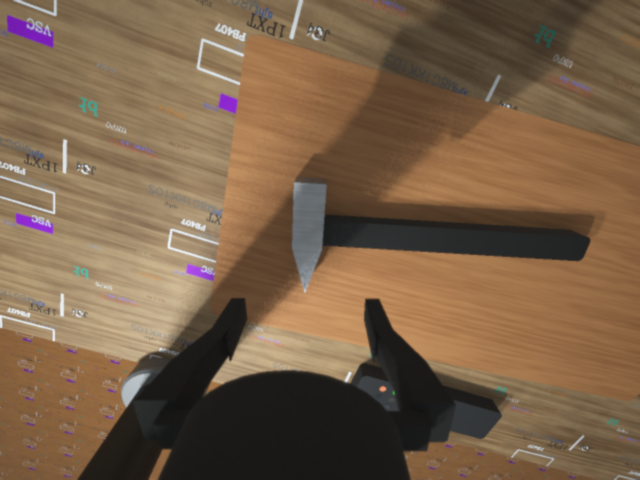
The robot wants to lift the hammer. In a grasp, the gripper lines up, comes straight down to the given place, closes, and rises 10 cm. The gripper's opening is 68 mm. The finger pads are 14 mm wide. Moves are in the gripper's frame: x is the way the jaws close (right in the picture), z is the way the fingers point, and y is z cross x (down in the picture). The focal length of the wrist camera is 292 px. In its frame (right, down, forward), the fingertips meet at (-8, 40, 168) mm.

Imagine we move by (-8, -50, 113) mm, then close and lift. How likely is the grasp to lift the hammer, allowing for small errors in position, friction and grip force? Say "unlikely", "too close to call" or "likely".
likely

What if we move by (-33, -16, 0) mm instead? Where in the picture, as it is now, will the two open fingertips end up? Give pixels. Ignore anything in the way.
(185, 284) and (307, 285)

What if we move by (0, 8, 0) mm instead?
(248, 319) and (364, 320)

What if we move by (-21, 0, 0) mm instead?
(210, 308) and (327, 308)

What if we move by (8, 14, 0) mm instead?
(261, 329) and (375, 329)

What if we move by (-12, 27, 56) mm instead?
(252, 296) and (338, 296)

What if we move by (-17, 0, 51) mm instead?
(240, 268) and (332, 268)

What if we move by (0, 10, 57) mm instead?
(265, 275) and (353, 276)
